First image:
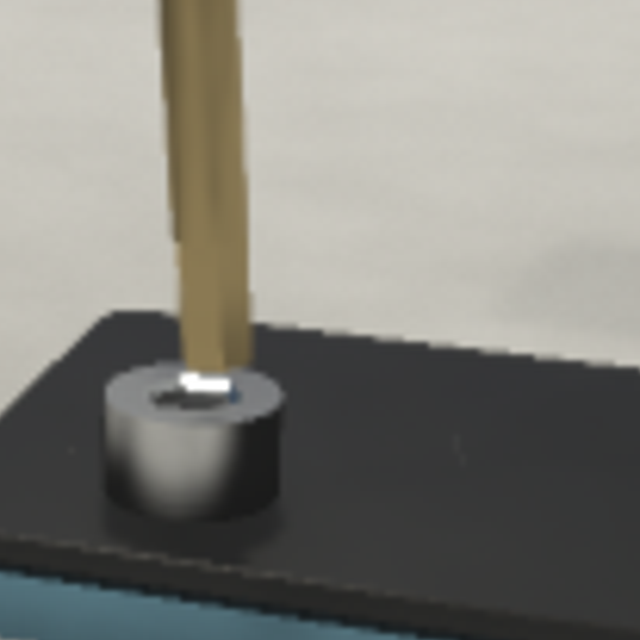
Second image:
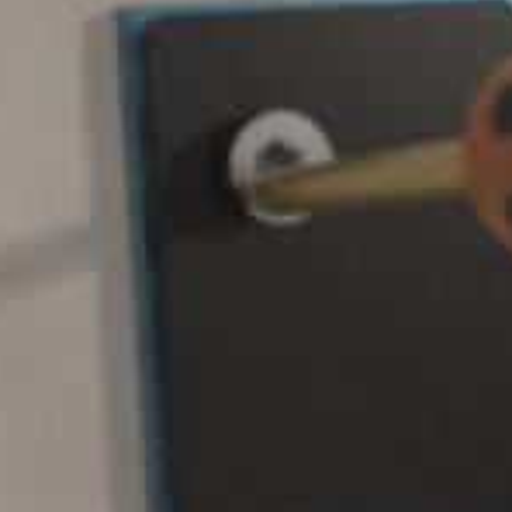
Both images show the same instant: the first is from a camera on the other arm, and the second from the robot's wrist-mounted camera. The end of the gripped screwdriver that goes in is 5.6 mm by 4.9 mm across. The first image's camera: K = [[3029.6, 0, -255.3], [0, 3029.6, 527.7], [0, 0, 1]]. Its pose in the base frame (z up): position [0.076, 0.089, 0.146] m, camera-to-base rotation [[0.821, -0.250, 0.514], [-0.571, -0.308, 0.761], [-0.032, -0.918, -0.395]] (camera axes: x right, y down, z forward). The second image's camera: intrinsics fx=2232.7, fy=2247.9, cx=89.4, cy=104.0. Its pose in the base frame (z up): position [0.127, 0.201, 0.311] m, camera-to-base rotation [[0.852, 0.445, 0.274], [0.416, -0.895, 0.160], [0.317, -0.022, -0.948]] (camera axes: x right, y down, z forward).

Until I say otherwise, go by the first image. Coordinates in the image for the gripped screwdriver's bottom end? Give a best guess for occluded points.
(216, 362)

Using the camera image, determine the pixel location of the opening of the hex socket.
(193, 393)

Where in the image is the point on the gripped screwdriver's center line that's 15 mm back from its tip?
(206, 167)

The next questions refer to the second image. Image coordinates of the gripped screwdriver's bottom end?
(271, 193)

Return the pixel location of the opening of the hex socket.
(282, 167)

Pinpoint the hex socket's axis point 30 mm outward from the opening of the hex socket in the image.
(393, 169)

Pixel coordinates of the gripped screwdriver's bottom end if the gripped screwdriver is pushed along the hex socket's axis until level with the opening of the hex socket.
(258, 192)

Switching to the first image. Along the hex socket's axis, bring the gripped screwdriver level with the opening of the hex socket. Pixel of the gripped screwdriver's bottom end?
(215, 412)

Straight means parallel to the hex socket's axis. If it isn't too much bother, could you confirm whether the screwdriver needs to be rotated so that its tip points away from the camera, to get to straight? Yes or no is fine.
No

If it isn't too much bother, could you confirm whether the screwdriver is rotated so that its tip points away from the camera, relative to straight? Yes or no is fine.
Yes

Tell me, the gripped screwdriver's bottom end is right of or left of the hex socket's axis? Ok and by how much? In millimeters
1.7 mm right

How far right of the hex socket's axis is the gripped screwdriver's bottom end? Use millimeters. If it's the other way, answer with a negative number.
1.7

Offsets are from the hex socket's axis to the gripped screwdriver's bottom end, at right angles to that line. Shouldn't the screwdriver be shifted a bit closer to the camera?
No

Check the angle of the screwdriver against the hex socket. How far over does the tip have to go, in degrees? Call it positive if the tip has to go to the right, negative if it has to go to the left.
-4°

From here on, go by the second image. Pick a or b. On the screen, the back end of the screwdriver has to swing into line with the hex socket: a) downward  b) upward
a

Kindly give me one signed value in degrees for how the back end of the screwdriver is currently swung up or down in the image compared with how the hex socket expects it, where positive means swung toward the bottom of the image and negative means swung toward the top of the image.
-3°
